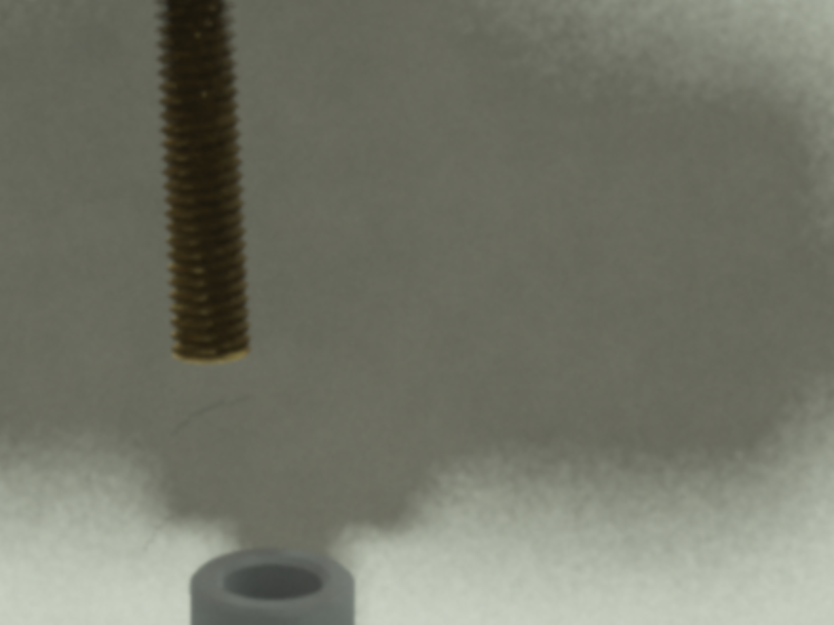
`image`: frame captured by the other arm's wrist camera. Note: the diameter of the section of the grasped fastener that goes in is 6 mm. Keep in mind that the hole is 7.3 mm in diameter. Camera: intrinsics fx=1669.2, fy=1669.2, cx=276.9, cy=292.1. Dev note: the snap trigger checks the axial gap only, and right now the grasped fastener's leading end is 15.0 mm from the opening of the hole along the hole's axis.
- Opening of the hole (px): (272, 576)
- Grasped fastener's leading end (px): (211, 353)
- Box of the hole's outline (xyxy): [222, 557, 322, 597]
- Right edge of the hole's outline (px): (322, 576)
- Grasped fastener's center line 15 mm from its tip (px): (201, 151)
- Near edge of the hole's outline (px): (273, 597)
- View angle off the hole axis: 67°
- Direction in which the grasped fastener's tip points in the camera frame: [0.04, 0.97, 0.22]
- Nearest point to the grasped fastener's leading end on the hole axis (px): (273, 376)
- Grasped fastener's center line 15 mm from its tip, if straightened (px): (211, 151)
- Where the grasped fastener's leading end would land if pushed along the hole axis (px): (212, 545)
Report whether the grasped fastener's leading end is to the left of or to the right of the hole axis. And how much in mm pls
4.4 mm left
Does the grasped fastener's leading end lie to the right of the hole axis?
No
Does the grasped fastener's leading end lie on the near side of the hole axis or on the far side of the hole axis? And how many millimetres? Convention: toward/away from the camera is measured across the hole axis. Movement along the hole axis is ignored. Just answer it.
6.1 mm to the far side
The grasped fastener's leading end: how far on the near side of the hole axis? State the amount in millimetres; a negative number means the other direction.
-6.1
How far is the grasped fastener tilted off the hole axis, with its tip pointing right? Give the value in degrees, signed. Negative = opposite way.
3
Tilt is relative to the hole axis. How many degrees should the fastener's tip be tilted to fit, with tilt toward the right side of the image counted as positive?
-3°
